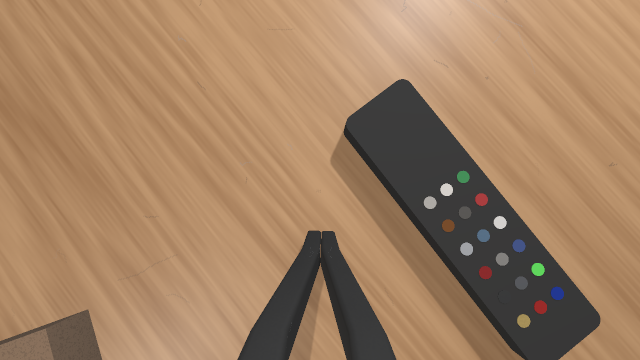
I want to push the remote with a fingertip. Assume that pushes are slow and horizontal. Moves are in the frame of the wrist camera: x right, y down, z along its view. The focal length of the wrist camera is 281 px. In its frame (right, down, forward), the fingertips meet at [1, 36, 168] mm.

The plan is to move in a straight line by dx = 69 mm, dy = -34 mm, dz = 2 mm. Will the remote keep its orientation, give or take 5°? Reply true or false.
false
